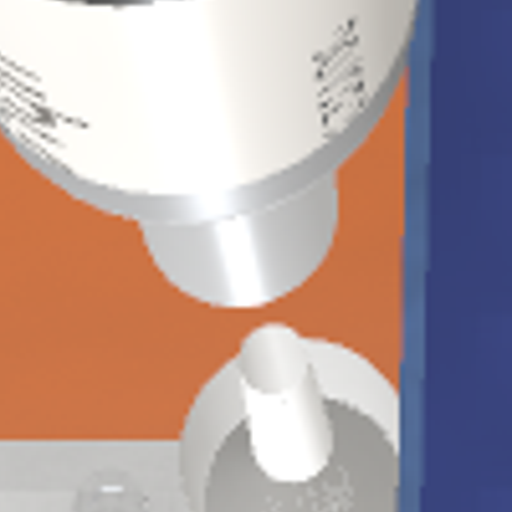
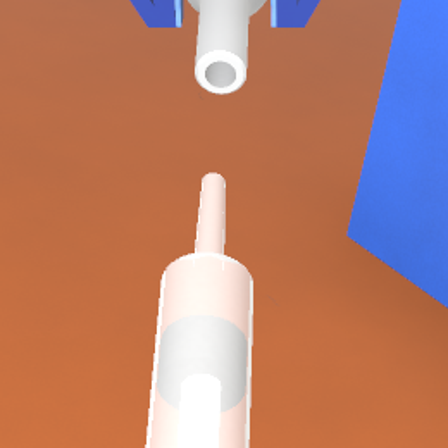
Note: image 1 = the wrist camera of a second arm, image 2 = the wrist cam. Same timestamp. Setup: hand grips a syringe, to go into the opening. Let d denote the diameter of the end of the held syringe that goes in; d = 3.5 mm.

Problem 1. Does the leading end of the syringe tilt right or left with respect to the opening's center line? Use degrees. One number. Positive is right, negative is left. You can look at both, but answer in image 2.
0.0
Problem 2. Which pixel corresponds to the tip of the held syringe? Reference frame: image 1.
(273,359)
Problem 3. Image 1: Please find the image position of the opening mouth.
(240,212)
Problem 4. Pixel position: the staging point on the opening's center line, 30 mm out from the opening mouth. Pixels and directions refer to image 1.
(285,406)
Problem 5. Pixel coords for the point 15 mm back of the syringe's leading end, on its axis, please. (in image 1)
(292,441)
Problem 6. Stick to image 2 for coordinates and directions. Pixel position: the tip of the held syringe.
(213,182)
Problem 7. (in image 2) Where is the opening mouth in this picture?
(220,74)
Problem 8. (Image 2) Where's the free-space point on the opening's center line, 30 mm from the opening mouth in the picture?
(211,228)
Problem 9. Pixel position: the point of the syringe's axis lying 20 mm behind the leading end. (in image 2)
(206,300)
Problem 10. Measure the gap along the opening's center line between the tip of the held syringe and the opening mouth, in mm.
22
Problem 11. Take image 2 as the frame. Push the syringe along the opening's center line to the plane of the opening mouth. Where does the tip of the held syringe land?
(220,74)
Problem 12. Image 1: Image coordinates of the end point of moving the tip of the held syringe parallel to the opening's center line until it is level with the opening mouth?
(239,212)
